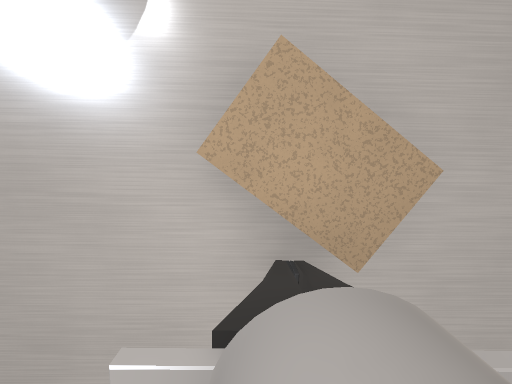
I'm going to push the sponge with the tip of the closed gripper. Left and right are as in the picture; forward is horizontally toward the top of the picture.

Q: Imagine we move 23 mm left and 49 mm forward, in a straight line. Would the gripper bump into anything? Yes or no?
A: Yes

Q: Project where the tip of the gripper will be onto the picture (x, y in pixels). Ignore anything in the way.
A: (245, 184)

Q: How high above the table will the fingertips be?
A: 9 mm
